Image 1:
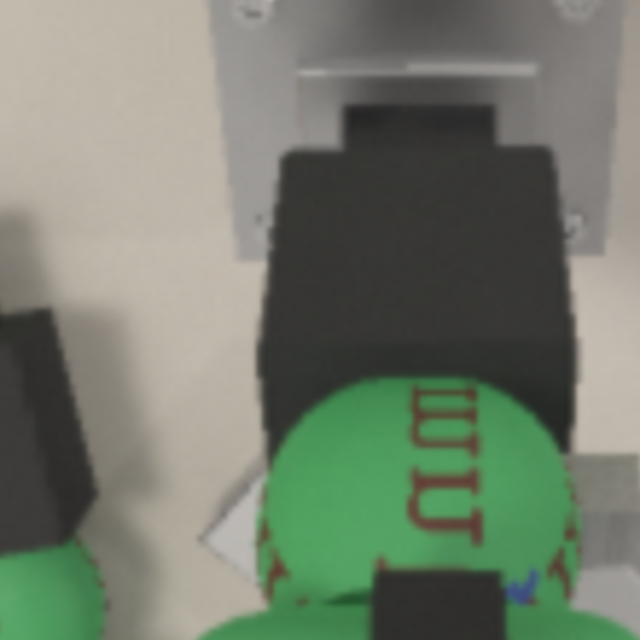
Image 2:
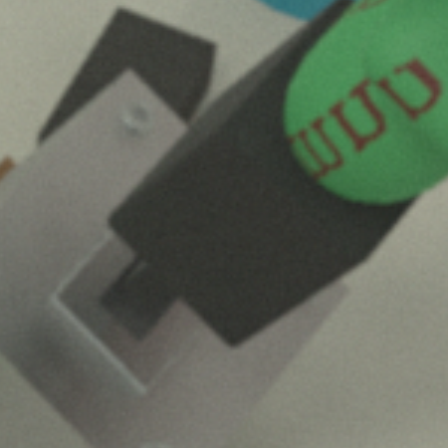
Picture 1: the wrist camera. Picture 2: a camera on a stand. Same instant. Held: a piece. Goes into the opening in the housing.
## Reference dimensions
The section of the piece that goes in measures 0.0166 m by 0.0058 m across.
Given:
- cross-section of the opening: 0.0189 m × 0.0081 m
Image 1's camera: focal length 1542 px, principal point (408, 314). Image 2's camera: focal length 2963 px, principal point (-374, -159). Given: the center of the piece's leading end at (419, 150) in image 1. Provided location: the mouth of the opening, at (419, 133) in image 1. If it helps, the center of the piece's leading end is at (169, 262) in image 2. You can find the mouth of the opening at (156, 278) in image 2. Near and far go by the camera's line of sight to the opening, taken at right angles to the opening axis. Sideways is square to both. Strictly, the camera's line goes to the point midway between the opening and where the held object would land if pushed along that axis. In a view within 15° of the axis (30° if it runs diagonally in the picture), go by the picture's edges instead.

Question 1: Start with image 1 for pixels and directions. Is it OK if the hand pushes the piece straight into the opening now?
Yes. It's lined up and straight, so push it straight in.
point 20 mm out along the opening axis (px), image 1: (418, 233)
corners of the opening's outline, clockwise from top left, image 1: (339, 106), (497, 104), (496, 160), (342, 162)
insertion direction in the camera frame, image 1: [0.01, -0.64, 0.77]
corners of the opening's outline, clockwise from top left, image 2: (173, 214), (215, 256), (139, 343), (96, 300)
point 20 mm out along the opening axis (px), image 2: (227, 228)
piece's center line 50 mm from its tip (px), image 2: (357, 121)
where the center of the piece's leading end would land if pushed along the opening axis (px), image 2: (153, 274)
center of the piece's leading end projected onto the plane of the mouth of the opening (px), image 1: (419, 128)
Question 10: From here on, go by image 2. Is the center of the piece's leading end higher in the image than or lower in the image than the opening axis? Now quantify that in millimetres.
higher, 1 mm
